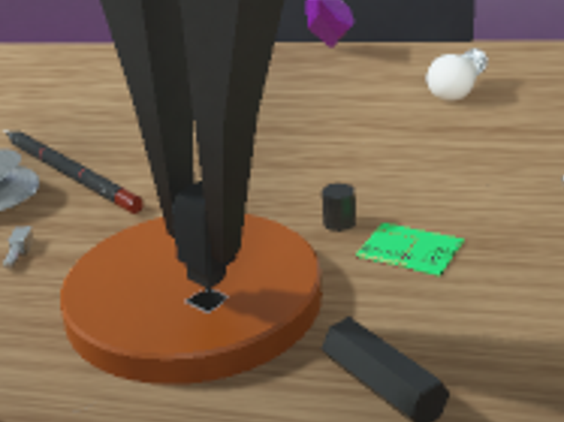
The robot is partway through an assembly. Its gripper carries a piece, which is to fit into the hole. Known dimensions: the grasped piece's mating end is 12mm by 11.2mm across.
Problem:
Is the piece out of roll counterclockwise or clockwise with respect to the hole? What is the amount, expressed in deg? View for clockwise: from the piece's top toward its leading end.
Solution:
Unclear from this view: somewhere between 21° clockwise and 19° counterclockwise. I'd look again from closer, or from another side.

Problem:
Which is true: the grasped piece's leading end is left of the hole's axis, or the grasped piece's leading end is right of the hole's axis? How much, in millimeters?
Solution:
Right, 1.2 mm

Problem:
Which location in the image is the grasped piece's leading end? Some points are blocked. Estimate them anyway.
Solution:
x=208, y=278

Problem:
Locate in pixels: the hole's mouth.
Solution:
x=207, y=299

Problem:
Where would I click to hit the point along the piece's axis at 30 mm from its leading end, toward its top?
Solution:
x=203, y=212

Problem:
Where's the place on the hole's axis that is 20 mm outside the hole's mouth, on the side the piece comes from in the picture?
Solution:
x=202, y=256

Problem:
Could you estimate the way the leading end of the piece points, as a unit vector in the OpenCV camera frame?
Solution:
[0.04, 0.88, 0.46]

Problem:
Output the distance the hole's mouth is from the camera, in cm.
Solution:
33.6 cm

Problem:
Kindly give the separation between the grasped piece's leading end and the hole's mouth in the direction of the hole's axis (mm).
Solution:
9.2 mm

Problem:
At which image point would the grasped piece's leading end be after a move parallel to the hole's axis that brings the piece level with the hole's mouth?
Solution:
x=210, y=297
